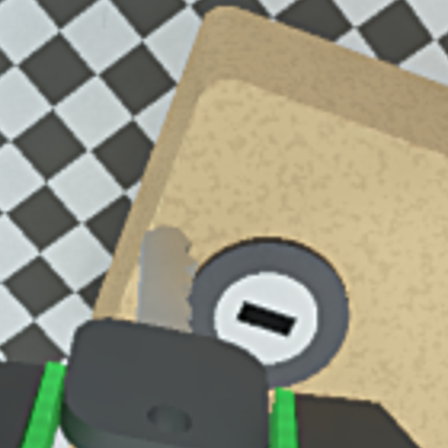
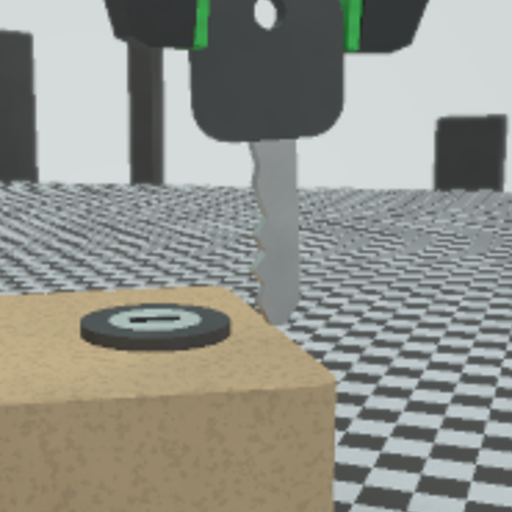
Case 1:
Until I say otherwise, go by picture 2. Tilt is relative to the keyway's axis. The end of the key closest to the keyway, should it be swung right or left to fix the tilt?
It should be swung left.
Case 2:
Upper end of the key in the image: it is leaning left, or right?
left
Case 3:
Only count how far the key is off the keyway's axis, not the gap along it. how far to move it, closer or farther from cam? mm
farther, 3 mm
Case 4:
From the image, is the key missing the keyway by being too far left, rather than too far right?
No
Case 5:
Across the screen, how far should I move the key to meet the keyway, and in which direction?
16 mm to the left
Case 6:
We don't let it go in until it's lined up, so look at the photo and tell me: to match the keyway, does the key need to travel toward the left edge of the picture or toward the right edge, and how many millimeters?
Toward the left edge, 16 mm
